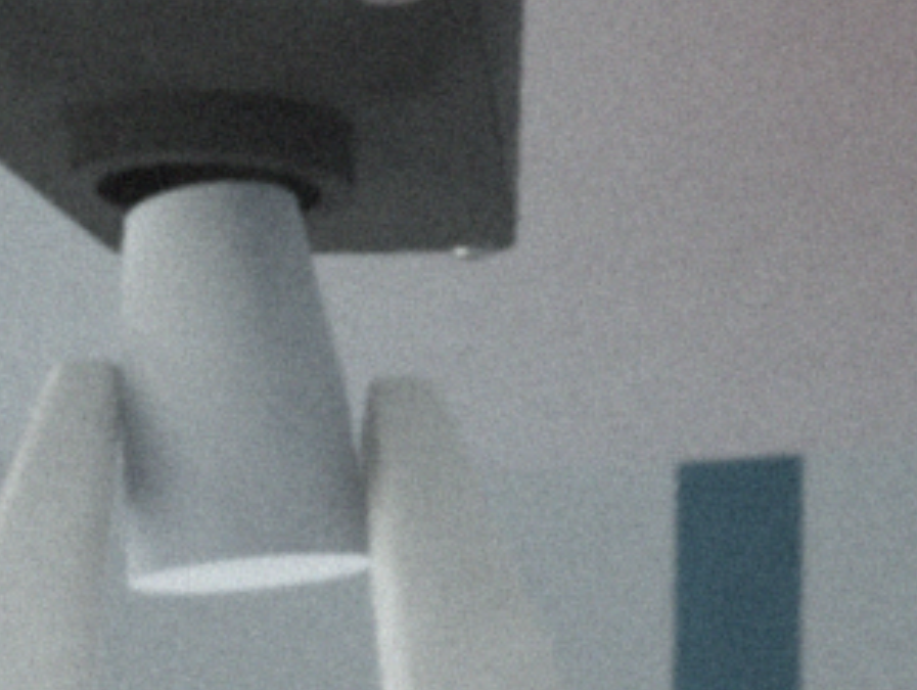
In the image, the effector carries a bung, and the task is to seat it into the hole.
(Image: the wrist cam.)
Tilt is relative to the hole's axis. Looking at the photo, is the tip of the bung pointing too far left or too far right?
It's pointing too far left.

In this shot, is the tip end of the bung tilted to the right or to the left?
It's tilted to the left.

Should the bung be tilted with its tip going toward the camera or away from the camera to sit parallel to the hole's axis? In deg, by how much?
toward, 6 deg

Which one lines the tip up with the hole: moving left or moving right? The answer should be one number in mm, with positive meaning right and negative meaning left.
-0.4
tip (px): (210, 215)
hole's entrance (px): (208, 194)
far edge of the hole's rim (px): (206, 222)
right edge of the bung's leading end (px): (296, 206)
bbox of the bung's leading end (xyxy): [126, 182, 296, 245]
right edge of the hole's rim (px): (323, 199)
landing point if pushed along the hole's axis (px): (211, 198)
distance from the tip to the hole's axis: 1.4 mm
